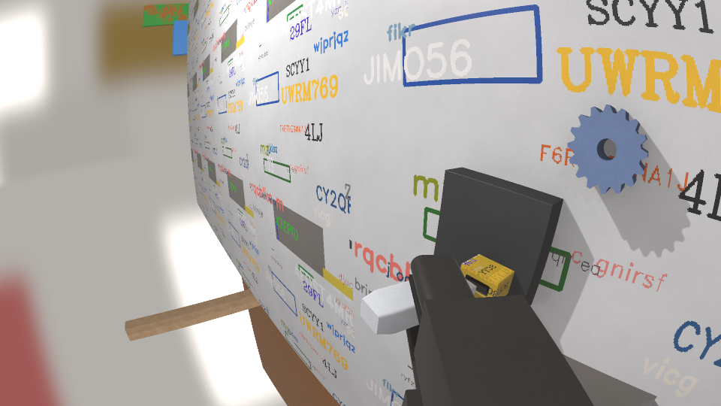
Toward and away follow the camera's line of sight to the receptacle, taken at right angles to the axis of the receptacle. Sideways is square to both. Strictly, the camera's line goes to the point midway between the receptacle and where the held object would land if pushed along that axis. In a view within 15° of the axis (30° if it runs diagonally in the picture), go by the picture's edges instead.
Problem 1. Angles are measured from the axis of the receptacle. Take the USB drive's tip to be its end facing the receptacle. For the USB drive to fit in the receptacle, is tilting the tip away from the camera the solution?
Yes

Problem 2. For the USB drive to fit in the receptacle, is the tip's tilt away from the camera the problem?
No

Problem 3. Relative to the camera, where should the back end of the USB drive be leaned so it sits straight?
Toward the camera

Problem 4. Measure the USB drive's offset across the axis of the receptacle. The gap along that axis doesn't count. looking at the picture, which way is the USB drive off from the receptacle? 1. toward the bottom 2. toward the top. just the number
2

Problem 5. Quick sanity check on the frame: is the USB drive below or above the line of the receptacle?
Above

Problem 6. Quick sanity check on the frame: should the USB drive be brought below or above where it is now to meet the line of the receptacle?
Below

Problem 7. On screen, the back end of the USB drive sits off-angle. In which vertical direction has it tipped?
Up
